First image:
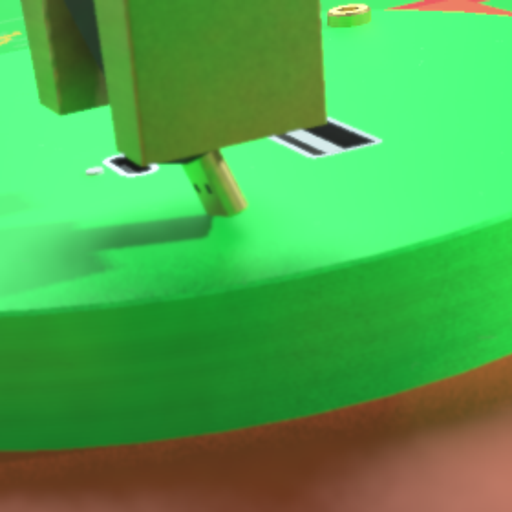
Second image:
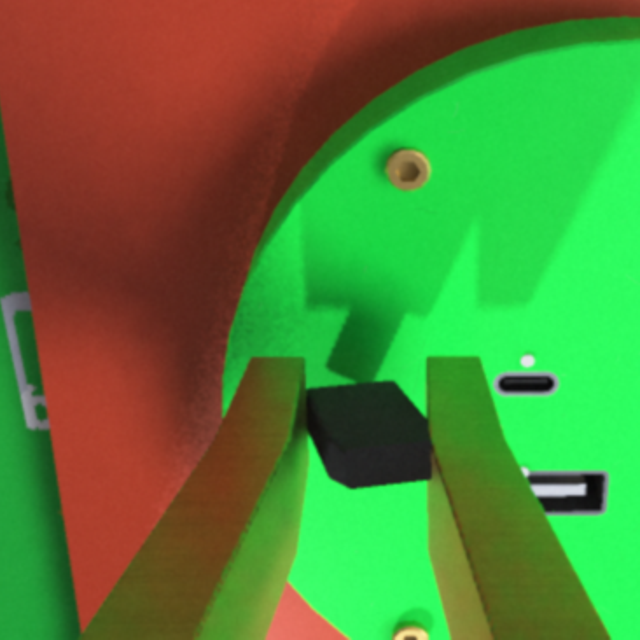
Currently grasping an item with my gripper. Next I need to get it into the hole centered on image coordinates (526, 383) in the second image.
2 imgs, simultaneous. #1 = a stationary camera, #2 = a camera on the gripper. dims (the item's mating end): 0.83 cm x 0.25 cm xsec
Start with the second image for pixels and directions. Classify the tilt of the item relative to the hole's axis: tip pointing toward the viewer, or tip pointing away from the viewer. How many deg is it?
17 degrees away
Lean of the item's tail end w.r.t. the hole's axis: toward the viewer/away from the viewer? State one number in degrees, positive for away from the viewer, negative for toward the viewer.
-17
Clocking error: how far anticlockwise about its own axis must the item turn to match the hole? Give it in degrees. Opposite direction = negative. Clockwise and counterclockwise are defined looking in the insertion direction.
0
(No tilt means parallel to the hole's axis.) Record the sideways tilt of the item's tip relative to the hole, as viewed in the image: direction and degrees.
Left, 13°
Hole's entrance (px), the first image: (130, 165)
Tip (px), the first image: (228, 211)
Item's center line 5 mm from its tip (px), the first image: (205, 167)
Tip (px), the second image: (343, 392)
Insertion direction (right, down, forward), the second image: [-0.02, -0.39, 0.92]
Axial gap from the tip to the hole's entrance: 1.1 mm
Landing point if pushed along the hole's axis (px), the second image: (343, 388)
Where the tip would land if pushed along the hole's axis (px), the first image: (230, 222)
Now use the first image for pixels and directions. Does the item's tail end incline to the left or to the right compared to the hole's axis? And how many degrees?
20 degrees left
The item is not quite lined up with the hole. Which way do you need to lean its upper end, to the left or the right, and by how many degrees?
To the right, 20°
